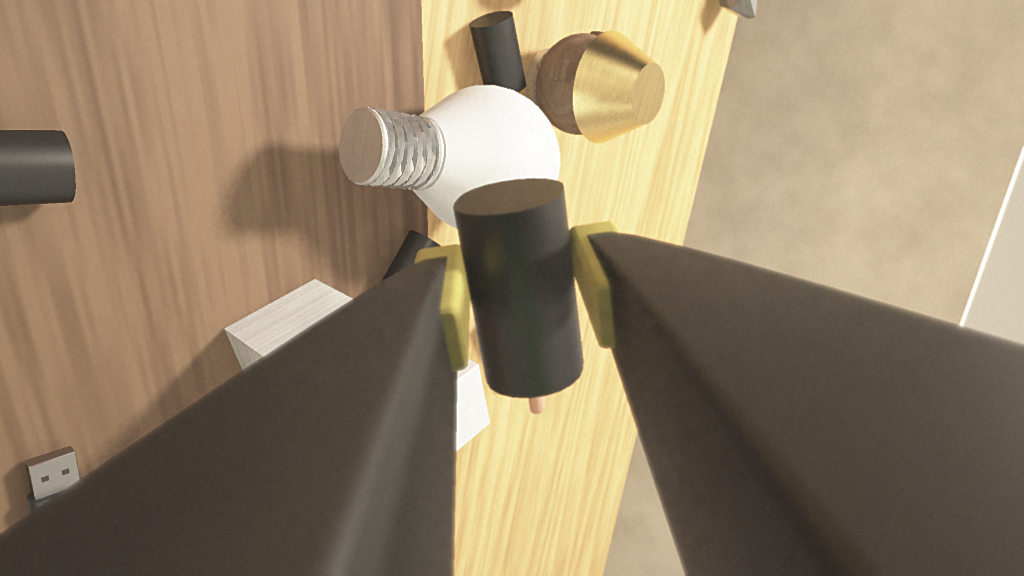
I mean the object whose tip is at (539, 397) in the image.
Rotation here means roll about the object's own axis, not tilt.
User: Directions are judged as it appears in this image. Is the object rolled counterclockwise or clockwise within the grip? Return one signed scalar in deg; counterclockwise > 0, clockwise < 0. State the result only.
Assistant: -11
